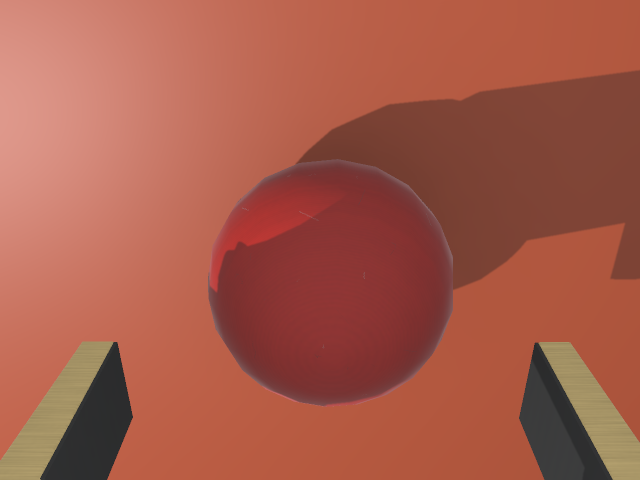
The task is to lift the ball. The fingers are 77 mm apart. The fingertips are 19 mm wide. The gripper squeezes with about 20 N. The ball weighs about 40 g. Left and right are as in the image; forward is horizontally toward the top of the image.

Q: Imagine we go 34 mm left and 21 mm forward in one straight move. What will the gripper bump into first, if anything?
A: The ball
